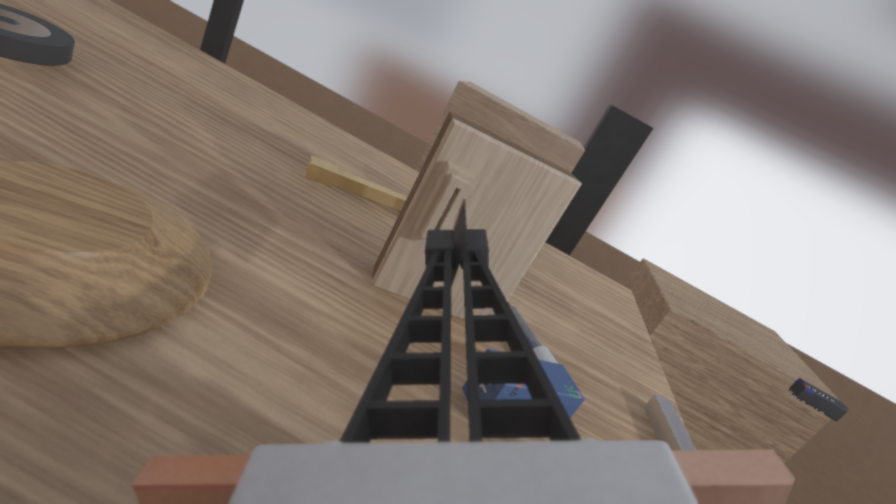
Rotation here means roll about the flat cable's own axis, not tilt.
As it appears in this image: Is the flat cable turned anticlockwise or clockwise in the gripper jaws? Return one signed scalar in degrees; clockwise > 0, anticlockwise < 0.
18.4
